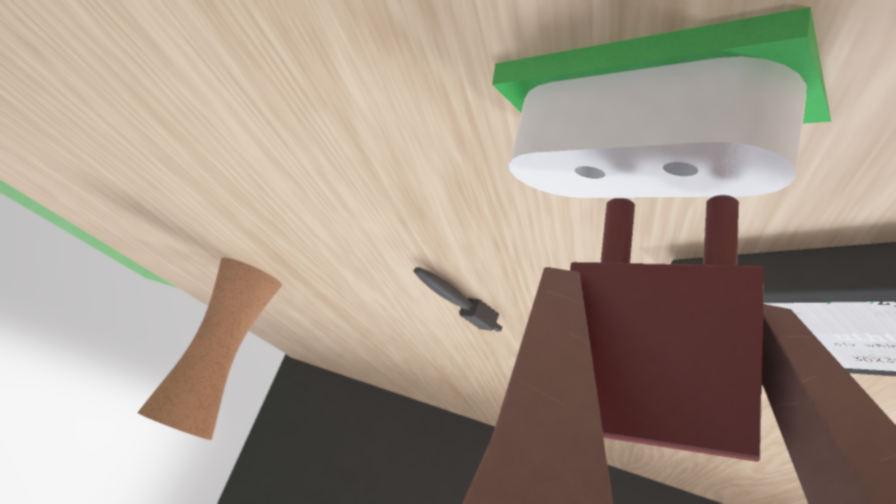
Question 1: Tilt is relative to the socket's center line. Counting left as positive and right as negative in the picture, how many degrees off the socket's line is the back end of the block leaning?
-5°

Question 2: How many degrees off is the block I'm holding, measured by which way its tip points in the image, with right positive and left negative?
-5°

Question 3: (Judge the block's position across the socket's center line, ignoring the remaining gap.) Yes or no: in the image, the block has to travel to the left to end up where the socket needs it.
Yes

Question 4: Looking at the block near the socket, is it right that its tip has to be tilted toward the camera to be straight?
Yes

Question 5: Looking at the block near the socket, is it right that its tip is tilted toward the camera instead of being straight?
No

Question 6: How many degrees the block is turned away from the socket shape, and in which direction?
11° clockwise

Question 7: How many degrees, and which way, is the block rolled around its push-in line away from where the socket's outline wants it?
11° clockwise.

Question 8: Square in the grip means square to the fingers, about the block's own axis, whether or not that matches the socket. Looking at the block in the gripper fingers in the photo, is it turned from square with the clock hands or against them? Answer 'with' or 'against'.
against

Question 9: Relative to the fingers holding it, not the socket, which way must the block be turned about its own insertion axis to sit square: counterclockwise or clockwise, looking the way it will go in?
Clockwise
